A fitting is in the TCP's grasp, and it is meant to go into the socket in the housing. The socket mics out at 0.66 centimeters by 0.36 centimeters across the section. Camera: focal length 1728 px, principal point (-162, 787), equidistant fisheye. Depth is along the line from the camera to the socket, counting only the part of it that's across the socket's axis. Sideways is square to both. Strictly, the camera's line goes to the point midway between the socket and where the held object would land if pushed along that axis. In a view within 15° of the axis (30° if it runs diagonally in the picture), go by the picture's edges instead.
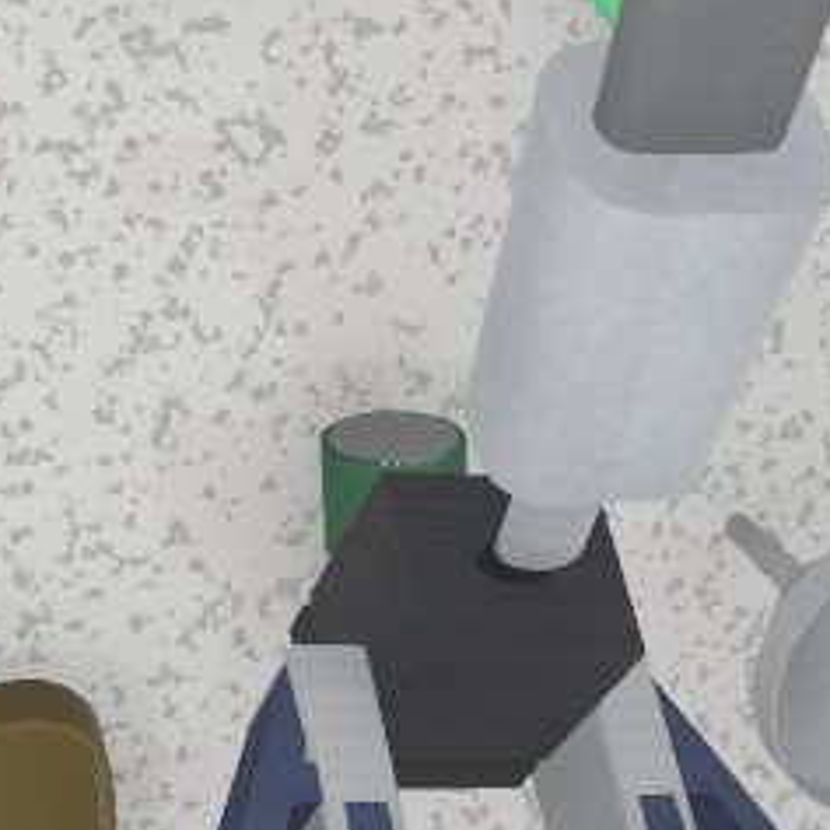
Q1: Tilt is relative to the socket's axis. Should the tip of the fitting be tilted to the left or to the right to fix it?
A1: The tip should be tilted to the left.
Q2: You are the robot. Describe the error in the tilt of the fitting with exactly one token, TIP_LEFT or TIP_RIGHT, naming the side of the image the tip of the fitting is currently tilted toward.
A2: TIP_RIGHT
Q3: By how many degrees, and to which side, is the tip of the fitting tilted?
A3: 8° to the right
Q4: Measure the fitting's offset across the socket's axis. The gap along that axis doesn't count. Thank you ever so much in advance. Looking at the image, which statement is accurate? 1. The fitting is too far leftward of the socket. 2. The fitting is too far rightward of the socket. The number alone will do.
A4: 2
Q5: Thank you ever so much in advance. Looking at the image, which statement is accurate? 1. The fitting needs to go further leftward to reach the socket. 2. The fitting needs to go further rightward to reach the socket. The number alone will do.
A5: 1
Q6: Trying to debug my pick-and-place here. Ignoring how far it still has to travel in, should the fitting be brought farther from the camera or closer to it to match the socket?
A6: Closer
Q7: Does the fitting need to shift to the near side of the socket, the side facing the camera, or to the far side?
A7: near
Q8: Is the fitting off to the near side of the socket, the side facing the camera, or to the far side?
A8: far
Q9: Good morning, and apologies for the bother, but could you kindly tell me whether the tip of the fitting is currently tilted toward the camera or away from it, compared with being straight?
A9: Away
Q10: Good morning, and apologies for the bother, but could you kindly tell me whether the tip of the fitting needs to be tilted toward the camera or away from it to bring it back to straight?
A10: Toward
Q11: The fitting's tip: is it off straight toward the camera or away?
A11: Away, by 11°.
